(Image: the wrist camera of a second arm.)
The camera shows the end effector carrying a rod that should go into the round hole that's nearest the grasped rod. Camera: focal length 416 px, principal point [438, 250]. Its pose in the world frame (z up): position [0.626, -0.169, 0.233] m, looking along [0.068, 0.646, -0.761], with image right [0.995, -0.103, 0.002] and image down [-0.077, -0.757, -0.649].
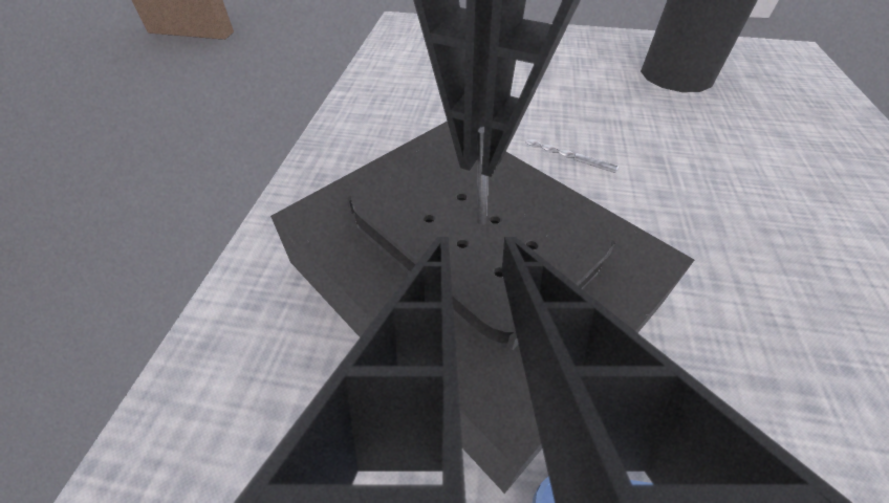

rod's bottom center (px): [482, 221]
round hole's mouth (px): [495, 219]
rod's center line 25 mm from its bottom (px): [482, 186]
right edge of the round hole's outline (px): [500, 220]
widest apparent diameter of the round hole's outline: 11 px
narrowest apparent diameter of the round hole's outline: 8 px
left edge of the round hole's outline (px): [489, 218]
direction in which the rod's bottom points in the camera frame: [0.07, 0.67, 0.74]
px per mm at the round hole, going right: 1.8

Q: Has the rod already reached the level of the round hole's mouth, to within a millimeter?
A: yes
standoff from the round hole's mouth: 0.4 mm
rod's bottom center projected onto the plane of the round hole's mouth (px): [482, 222]

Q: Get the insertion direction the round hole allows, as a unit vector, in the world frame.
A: [0.00, 0.00, -1.00]

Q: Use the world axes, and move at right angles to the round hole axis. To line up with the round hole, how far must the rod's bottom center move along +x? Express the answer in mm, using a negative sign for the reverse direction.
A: 7.6

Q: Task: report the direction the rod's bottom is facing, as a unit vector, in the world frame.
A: [0.07, -0.04, -1.00]

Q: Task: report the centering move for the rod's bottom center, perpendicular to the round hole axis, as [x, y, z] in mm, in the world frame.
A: [7.6, 1.4, 0.0]

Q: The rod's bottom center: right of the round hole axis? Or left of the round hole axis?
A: left

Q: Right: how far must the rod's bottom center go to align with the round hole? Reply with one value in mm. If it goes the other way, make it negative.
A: 6.9

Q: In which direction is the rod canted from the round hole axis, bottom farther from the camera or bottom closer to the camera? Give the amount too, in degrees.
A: 1 deg closer

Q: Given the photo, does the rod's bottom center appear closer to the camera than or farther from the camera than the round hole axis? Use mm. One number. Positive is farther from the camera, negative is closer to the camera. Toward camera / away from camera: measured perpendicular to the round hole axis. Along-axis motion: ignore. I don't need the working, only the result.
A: -3.4

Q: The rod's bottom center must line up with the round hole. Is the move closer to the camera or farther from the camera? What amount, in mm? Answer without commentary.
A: 3.4 mm farther

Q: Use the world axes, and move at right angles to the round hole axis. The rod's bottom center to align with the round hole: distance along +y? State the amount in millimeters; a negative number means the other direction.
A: 1.4
